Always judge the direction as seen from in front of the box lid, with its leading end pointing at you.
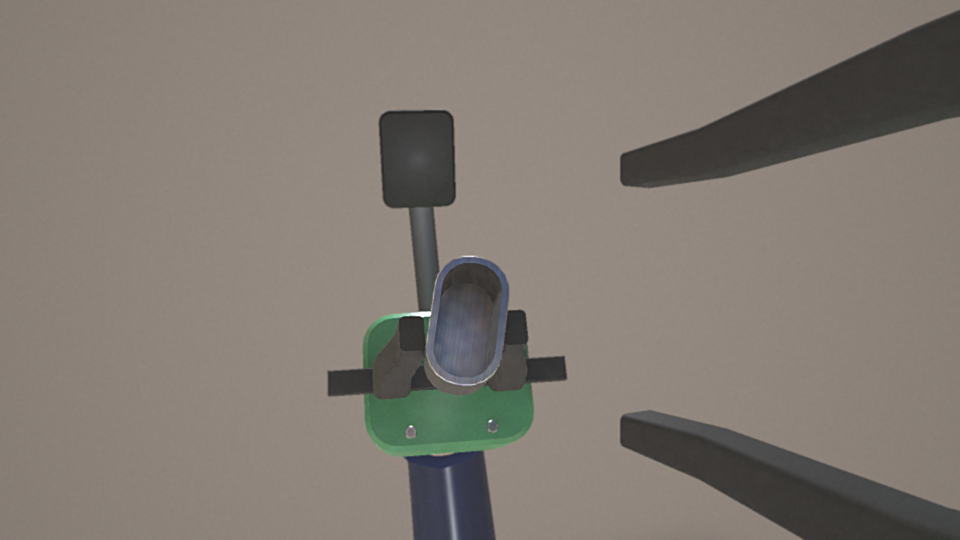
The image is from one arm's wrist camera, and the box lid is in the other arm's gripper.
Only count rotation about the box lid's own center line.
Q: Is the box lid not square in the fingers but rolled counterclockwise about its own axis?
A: no
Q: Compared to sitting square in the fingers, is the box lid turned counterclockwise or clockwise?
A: clockwise
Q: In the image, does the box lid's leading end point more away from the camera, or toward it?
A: toward
